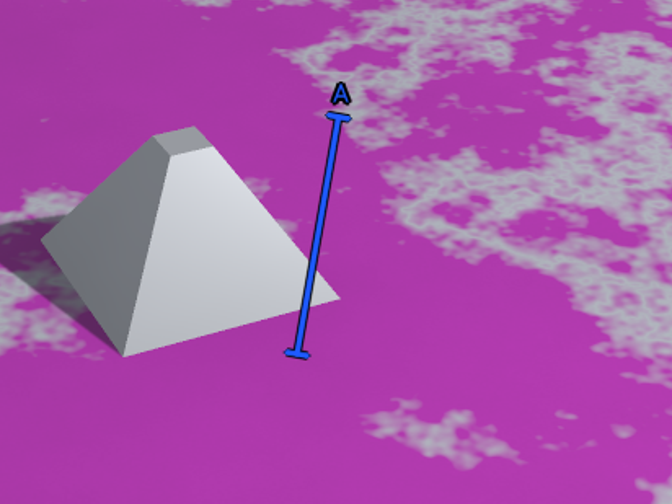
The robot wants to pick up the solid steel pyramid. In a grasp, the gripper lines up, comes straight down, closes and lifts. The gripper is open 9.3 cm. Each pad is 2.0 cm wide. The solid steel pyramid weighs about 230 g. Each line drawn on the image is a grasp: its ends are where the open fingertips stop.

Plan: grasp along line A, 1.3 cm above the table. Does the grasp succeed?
No
